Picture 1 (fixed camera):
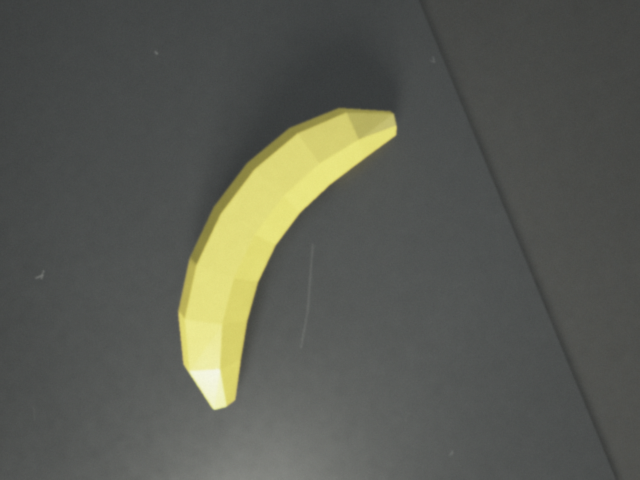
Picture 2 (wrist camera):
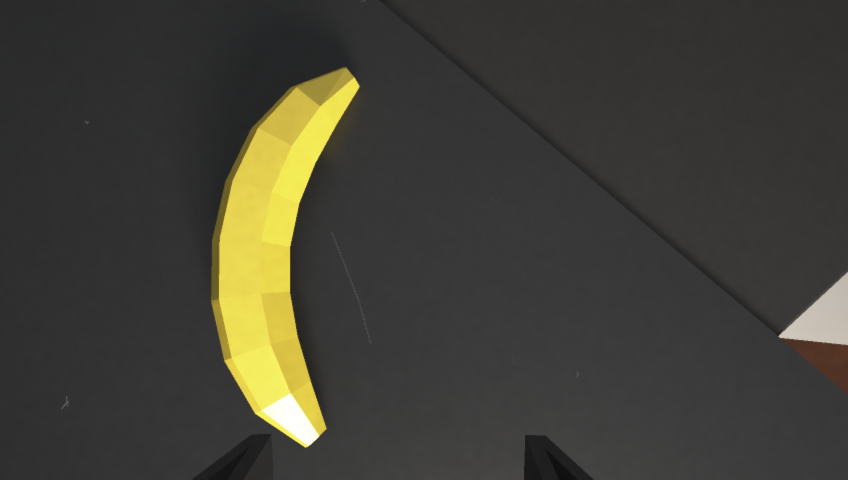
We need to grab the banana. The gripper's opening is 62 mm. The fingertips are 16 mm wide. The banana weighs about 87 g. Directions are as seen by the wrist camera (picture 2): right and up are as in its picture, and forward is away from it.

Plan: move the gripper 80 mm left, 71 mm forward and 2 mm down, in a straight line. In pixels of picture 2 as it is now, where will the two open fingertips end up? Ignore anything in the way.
[104, 395] and [273, 396]

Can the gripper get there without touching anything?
Yes.

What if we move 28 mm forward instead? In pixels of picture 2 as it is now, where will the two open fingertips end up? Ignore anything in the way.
[297, 428] and [507, 428]

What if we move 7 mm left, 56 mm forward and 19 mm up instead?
[294, 348] and [475, 348]

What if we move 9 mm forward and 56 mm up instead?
[280, 239] and [516, 240]

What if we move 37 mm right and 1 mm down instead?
[421, 471] and [673, 472]

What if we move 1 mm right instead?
[276, 465] and [527, 466]

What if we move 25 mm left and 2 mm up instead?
[170, 456] and [422, 457]
